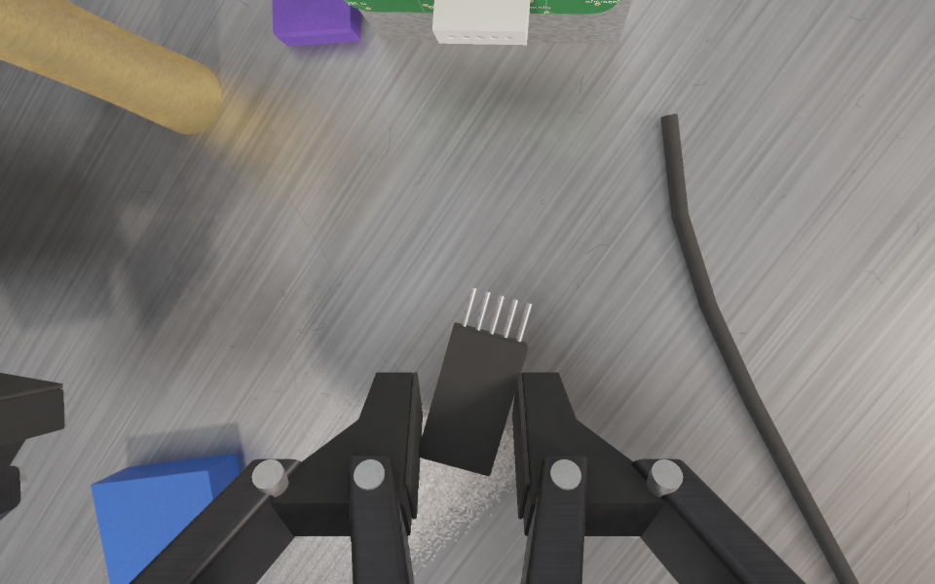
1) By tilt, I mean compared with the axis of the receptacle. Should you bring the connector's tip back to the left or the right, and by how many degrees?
The left, 11°
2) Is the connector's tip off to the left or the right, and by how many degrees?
The right, 11°
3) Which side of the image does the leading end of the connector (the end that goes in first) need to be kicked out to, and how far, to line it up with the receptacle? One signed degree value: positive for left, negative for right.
11°
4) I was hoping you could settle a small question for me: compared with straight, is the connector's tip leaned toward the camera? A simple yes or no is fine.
Yes
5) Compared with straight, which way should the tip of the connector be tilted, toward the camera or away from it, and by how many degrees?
Away from the camera, 2°
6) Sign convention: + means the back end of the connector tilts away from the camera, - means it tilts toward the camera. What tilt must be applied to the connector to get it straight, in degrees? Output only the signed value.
-2
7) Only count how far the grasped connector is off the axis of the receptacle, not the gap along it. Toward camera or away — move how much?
3.3 mm away from the camera.
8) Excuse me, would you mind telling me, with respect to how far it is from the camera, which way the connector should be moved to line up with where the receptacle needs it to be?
Farther from the camera
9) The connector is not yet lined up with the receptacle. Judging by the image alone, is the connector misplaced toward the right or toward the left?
Toward the right
